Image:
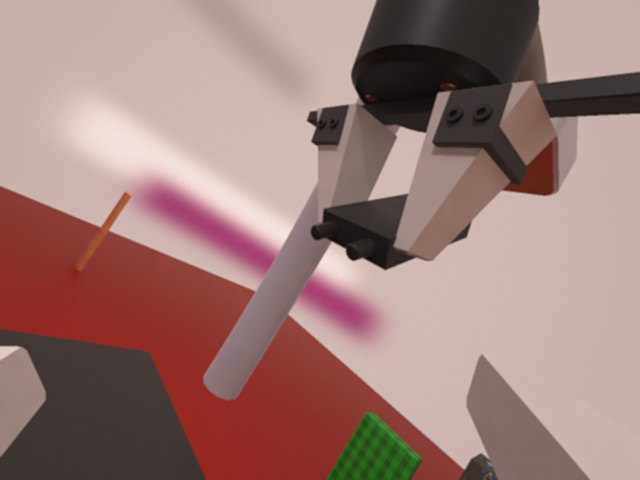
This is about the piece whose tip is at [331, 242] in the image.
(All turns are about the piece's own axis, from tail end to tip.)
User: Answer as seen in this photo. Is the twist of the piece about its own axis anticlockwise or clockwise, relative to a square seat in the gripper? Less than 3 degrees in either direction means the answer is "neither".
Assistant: clockwise
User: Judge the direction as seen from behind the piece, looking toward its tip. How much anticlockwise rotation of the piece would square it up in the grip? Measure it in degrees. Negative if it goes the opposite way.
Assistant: -7
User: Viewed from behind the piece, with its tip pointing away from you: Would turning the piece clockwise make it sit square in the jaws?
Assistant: yes
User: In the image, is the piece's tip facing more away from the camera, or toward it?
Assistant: toward
